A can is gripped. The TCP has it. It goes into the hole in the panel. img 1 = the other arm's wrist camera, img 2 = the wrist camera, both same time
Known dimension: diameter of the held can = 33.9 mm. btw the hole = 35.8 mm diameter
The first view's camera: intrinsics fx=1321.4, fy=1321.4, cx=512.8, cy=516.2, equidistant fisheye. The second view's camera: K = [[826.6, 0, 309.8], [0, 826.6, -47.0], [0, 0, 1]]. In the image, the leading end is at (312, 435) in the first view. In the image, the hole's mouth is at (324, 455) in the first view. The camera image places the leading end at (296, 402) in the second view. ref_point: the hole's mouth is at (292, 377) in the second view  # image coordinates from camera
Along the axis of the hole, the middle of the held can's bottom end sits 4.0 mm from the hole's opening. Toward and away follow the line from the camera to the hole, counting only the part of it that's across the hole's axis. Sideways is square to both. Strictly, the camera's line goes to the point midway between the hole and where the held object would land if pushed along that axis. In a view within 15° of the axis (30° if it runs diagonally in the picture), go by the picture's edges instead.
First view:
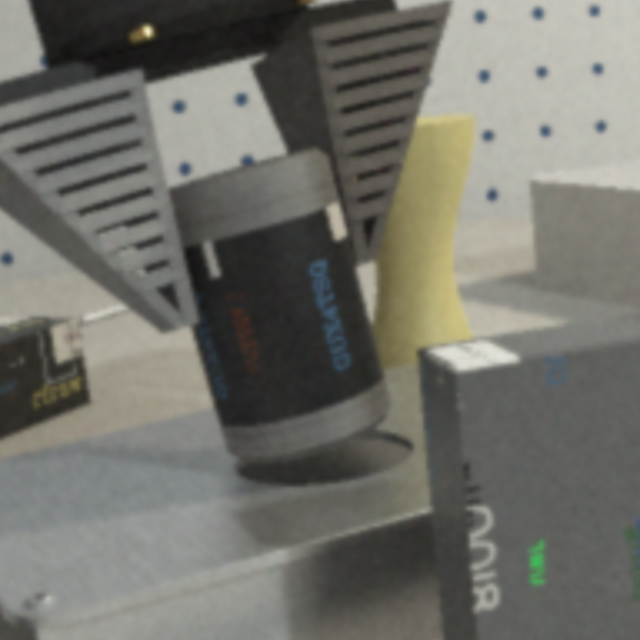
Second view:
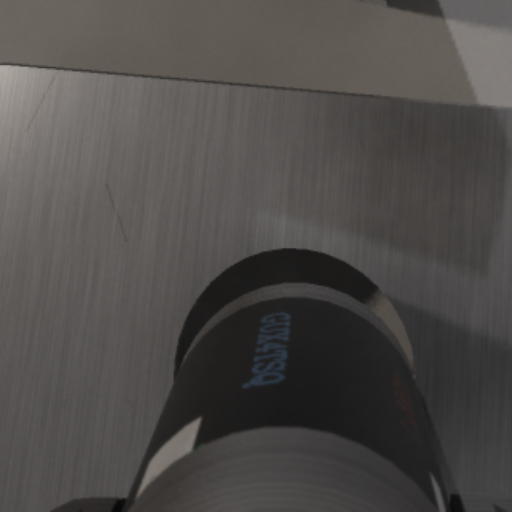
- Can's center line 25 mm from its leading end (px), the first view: (278, 315)
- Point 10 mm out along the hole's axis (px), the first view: (319, 407)
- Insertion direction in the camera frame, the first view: [0.06, 0.93, 0.35]
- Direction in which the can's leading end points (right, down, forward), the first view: [0.22, 0.92, 0.33]
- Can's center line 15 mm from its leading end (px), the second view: (293, 458)
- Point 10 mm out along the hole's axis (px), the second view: (281, 399)
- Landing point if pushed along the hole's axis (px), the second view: (300, 393)
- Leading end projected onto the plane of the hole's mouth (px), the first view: (314, 455)

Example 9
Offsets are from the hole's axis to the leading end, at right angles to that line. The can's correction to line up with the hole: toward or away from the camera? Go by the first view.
Toward

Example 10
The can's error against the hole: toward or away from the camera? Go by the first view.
Away

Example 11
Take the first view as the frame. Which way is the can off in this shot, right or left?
It's off to the left.

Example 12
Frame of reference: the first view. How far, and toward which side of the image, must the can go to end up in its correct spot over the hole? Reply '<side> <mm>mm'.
right 2.0mm

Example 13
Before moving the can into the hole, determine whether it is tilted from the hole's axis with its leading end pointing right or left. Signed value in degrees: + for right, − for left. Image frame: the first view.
9

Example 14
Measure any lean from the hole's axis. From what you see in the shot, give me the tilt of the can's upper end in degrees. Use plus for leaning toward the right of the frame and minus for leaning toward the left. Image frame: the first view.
-9°

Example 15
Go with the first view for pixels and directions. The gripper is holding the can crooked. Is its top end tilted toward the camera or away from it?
away

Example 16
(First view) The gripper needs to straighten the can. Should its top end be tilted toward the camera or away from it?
toward

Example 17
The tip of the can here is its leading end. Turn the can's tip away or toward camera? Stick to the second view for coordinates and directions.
away

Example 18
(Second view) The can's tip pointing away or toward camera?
toward
